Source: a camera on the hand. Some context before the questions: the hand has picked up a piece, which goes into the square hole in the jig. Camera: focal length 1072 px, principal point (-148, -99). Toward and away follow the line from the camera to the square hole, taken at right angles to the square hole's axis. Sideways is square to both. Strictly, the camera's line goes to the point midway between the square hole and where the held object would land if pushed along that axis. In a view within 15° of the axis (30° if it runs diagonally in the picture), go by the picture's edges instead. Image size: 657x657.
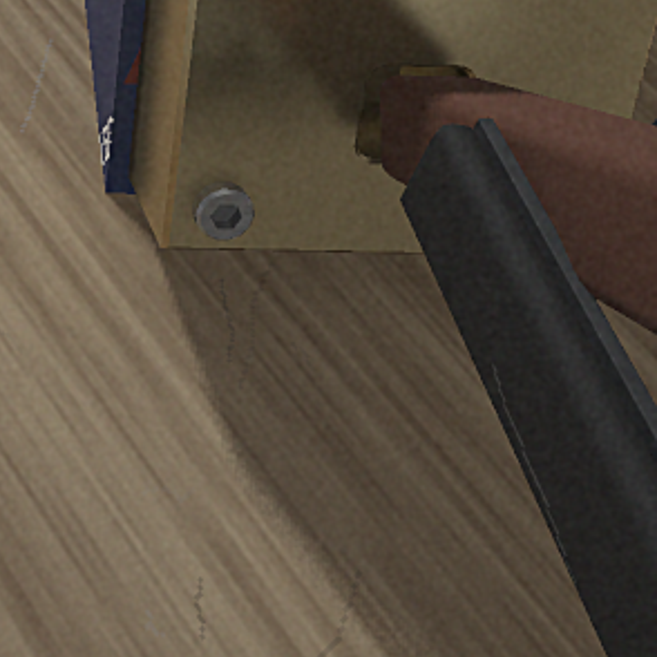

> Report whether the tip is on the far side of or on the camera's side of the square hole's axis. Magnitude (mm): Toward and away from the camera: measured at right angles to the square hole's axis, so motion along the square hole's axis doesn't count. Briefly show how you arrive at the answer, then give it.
Tip at (436, 128), square hole at (415, 115)
Gap along the axis ≈ 4.0 mm
Pushed straight in, it lands at (415, 109)
Its miss has a component of 4.4 px towards the camera
Scale that way ≈ 8.83 px/mm
Offset = 4.4 / 8.83 = 0.5 mm
So: camera's side, 0.5 mm

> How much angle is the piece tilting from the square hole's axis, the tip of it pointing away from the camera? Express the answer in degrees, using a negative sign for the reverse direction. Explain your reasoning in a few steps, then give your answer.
Tip at (436, 128)
30 mm back along its center line: (602, 197)
If it were straight, that would be at (655, 335)
The difference has a component of 117.7 px towards the camera
At about 12.11 px/mm, that's 117.7 / 12.11 = 9.7 mm
Its back end leans asin(9.7 / 30) = 19° that way, so its tip points away from the camera
So: 19

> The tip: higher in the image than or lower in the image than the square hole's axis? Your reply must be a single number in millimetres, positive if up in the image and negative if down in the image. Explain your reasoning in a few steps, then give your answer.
Tip at (436, 128), square hole at (415, 115)
Gap along the axis ≈ 4.0 mm
Pushed straight in, it lands at (415, 109)
Its miss has a component of 4.8 px up in the image
Scale that way ≈ 10.24 px/mm
Offset = 4.8 / 10.24 = 0.5 mm
So: 0.5

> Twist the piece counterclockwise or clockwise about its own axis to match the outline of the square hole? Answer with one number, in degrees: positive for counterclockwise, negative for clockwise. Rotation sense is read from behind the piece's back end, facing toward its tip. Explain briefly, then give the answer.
Across its tip, its midline runs from (435, 76) to (436, 181)
Matched to the square hole, that would run from (437, 76) to (434, 181)
So it's rolled about 2° counterclockwise
So: -2

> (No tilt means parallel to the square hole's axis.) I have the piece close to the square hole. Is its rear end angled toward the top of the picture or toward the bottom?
Top

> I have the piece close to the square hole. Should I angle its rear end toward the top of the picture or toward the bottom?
Bottom

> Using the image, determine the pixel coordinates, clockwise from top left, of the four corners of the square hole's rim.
(371, 67), (476, 69), (457, 162), (356, 160)

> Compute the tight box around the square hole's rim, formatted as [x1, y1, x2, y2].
[356, 67, 476, 162]

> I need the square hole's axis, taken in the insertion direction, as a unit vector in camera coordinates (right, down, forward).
[0.01, -0.28, 0.96]

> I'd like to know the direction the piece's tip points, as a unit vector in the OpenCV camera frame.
[0.15, 0.05, 0.99]

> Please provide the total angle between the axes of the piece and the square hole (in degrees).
21 degrees
